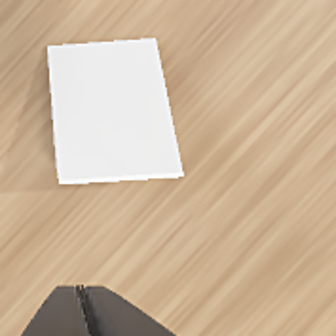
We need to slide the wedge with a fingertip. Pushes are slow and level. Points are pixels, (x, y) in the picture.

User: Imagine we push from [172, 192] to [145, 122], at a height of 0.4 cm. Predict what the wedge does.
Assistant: It slides, and turns counterclockwise by about 30° (seen from above).
